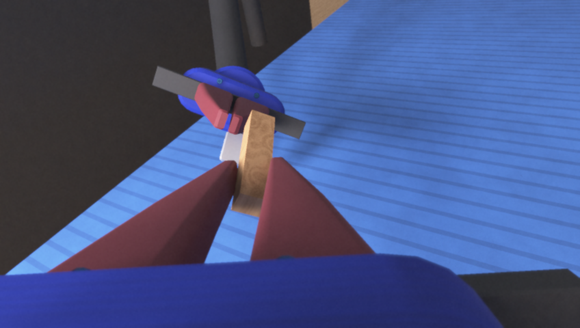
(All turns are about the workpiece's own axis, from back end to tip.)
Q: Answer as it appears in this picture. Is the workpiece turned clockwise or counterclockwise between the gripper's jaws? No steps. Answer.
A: clockwise
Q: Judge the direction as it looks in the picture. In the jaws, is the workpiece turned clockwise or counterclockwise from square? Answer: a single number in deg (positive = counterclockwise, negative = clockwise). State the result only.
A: -27
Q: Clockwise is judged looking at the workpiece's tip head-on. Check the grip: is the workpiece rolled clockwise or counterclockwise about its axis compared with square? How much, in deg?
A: counterclockwise, 27°
